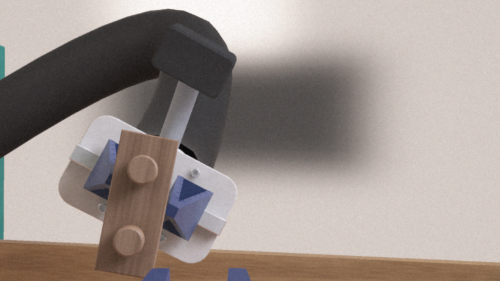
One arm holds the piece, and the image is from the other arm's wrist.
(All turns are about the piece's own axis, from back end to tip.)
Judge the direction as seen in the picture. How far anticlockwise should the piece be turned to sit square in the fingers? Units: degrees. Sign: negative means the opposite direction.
-17
